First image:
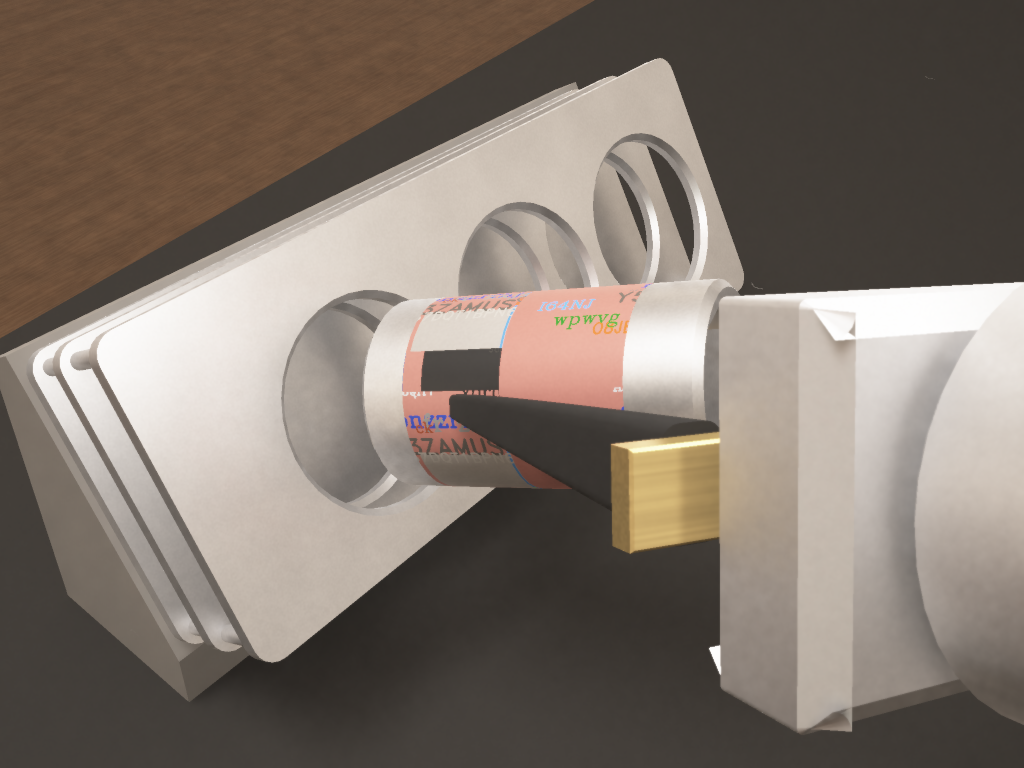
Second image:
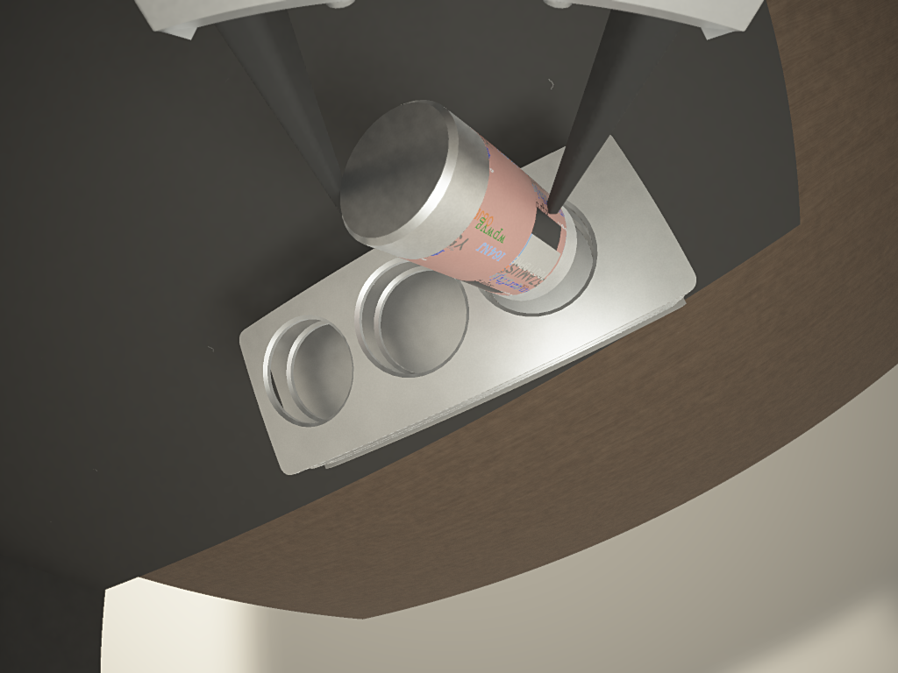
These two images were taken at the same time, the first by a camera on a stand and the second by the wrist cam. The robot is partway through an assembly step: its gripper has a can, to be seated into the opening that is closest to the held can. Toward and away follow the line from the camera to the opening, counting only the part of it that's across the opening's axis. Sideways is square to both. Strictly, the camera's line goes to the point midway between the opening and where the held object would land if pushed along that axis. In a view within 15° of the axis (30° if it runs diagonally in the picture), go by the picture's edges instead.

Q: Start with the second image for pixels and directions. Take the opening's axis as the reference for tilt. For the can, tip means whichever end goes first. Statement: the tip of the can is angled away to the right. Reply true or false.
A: true
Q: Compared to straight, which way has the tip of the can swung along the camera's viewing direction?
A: Toward the camera
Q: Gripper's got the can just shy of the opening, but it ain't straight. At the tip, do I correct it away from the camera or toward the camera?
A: Away
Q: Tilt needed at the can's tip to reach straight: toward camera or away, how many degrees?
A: Away, 11.3°
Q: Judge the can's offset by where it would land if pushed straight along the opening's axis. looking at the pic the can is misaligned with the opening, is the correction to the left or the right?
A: to the right
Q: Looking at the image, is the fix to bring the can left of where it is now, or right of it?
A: The fix is to bring it right.
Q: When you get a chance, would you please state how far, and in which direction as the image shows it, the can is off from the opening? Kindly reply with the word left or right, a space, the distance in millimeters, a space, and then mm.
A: left 1 mm
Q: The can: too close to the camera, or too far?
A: Too close
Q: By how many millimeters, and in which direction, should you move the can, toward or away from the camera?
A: 2 mm away from the camera
